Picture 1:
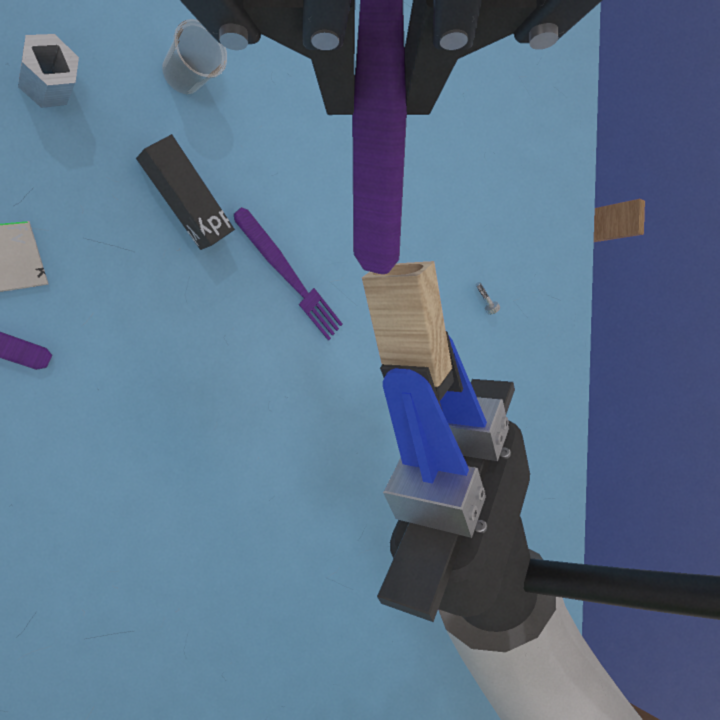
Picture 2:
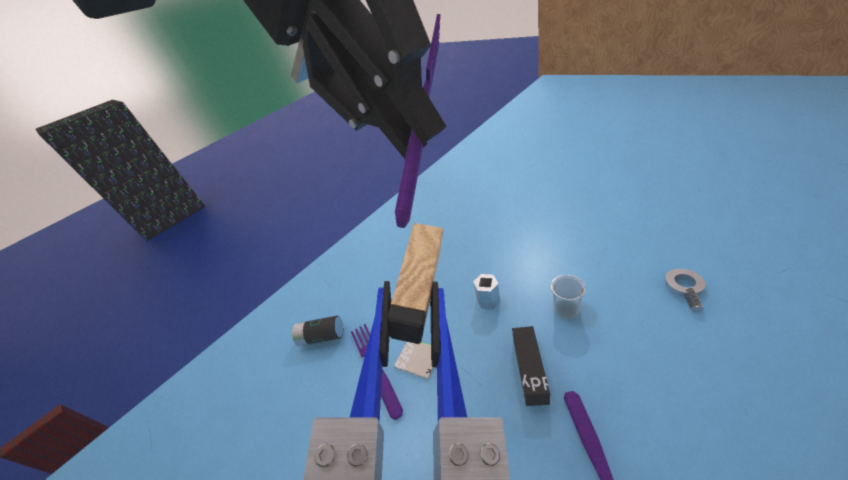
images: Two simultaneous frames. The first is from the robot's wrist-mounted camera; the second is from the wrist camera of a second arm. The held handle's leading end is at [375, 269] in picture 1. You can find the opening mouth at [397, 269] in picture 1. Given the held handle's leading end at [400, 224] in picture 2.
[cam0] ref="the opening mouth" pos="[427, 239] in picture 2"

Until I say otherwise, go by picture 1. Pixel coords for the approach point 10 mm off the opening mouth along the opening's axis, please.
[391, 236]
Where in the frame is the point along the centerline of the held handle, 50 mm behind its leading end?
[380, 56]
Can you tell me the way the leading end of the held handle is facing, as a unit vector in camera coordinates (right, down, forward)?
[0.00, 0.80, 0.59]
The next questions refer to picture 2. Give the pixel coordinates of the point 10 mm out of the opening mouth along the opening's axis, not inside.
[431, 221]
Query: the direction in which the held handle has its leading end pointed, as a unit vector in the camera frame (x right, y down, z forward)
[-0.15, 0.93, -0.33]
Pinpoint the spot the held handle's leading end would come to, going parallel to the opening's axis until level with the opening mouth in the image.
[398, 233]
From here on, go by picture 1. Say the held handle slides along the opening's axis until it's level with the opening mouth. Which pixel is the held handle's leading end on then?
[379, 285]
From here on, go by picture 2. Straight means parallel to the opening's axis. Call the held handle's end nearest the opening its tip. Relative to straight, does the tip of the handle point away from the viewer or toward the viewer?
away
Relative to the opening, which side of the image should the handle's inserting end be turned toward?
Left
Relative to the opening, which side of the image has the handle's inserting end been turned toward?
Right
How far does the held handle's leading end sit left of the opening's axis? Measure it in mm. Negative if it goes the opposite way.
12.7
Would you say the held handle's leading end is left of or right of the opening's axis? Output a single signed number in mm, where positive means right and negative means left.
-12.7
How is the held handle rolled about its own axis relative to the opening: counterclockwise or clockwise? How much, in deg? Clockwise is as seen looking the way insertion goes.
Counterclockwise, 1°
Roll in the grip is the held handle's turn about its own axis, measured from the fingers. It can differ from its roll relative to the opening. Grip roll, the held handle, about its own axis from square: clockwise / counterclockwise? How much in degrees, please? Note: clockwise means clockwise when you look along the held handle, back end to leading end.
Clockwise, 29°
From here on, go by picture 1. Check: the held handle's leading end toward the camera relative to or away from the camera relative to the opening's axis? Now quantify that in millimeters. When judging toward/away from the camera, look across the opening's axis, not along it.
Toward, 11.2 mm
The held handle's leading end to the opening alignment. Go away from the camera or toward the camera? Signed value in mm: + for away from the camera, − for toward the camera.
11.2
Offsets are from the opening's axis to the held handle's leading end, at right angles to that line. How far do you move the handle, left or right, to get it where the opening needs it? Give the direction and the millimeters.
6.0 mm right
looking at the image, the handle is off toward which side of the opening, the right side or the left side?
the left side
